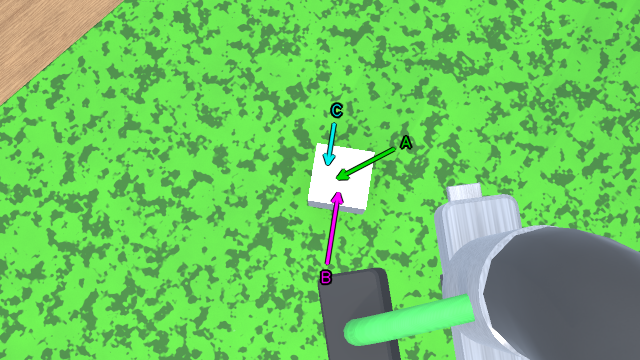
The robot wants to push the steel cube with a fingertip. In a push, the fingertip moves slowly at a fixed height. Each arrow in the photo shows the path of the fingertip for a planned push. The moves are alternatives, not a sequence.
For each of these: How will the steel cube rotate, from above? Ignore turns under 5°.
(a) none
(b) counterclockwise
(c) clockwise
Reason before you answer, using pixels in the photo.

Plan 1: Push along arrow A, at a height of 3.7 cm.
Center of mass: (340, 180)
Path: (393, 149) to (338, 177)
Looking along the push, its line passes 0.1 cm right of the center of mass.
The fingertip meets that side 37° from head-on, so it slides along it, and the force ends up right of the center of mass.
That turns it counterclockwise.
Answer: b

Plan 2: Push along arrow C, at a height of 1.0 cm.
Center of mass: (340, 180)
Path: (334, 124) to (327, 163)
Looking along the push, its line passes 1.2 cm right of the center of mass.
Pushing on the right turns it counterclockwise.
Answer: b
